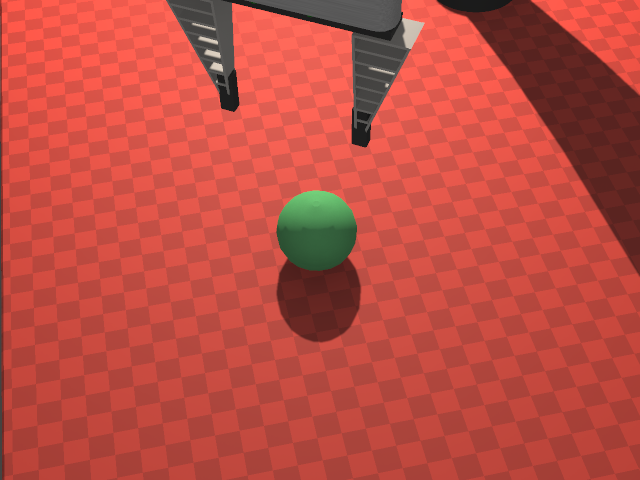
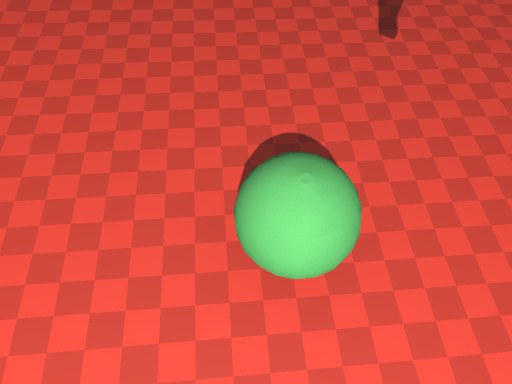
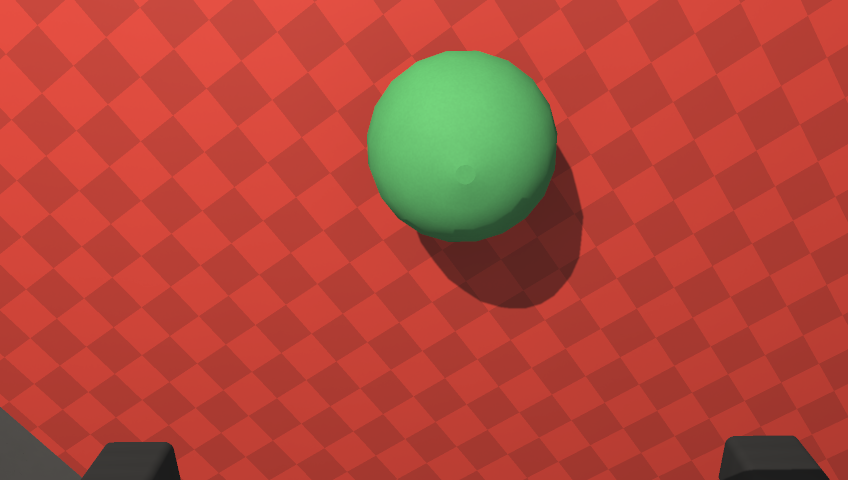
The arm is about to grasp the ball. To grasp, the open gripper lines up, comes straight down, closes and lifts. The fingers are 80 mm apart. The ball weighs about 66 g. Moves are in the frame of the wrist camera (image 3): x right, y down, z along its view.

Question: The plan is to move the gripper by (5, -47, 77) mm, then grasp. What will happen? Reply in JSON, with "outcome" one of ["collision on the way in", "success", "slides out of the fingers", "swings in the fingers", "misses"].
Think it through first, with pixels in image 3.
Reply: Open fingertips: (309, 188) and (604, 181)
Their height above the table: 62 mm
Way in: clear.
Between the pads: nothing. They close 2 mm short of it.
Answer: {"outcome": "misses"}

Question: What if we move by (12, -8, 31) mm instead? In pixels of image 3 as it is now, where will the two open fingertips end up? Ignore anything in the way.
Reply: (300, 367) and (705, 361)

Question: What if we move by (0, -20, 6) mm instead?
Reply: (193, 322) and (702, 314)

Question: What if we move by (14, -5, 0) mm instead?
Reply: (270, 426) and (815, 420)

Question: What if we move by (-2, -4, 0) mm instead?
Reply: (163, 438) and (704, 433)

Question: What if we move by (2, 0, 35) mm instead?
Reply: (256, 401) and (647, 396)
